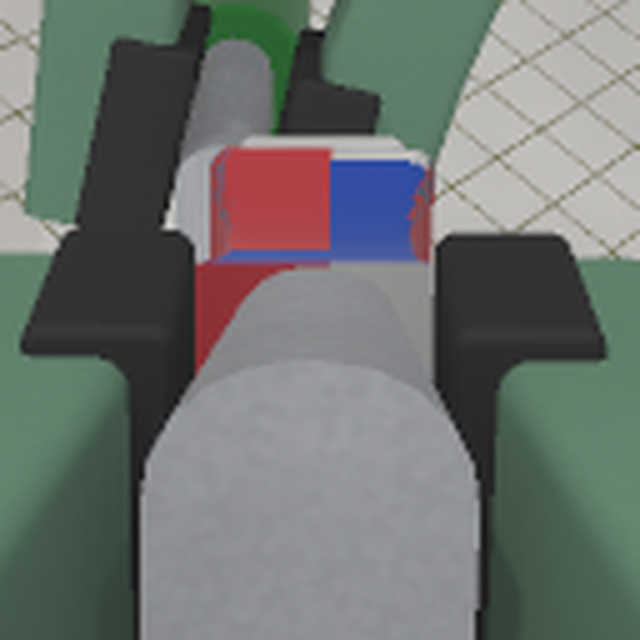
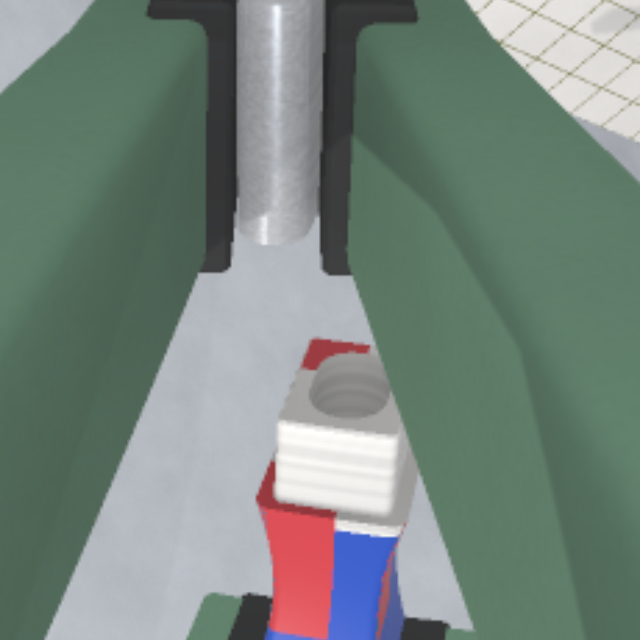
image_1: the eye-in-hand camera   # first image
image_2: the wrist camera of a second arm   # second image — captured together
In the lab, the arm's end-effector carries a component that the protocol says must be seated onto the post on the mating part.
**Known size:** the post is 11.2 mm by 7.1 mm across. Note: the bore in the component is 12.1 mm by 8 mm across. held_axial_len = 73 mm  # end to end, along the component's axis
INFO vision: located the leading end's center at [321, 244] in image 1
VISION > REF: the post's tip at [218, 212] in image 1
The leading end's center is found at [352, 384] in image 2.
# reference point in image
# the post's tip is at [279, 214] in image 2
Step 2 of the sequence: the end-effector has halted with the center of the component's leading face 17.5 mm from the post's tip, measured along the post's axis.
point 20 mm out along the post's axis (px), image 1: [205, 300]
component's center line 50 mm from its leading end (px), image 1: [313, 479]
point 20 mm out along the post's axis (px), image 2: [278, 370]
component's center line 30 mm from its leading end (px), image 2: [335, 590]
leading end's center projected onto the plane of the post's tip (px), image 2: [358, 244]
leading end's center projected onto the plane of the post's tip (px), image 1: [322, 171]
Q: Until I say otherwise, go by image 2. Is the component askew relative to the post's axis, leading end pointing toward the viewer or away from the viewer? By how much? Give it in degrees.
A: away, 5°
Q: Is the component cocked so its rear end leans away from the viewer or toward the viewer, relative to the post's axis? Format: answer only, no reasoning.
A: toward
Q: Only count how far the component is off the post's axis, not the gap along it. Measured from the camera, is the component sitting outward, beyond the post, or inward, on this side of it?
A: Inward
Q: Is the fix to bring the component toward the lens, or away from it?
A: Away from the lens, 5.1 mm.
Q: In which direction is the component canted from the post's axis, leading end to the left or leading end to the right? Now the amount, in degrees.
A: right, 1°
